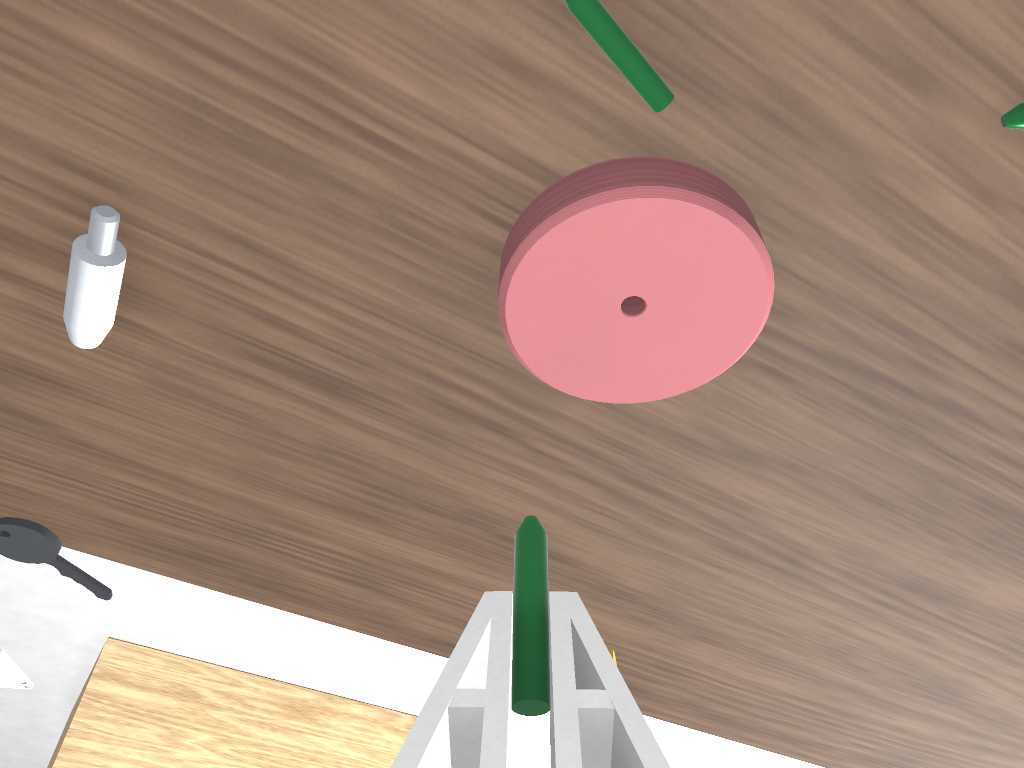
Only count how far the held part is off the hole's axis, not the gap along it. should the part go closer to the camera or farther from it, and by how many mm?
farther from the camera, 11.8 mm

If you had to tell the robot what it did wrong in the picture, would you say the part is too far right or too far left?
I'd say it's too far left.

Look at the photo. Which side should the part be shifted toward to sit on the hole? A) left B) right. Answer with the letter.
B

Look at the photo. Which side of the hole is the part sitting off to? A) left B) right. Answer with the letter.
A
